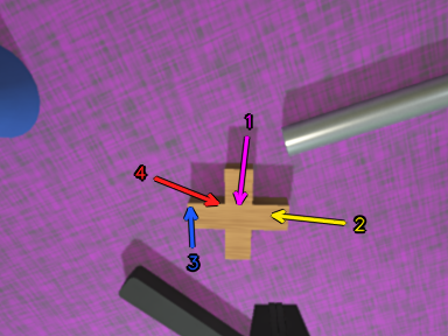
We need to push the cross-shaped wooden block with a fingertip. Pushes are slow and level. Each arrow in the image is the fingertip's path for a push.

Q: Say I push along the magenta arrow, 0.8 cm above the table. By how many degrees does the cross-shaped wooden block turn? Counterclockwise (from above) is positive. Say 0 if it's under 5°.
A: 0
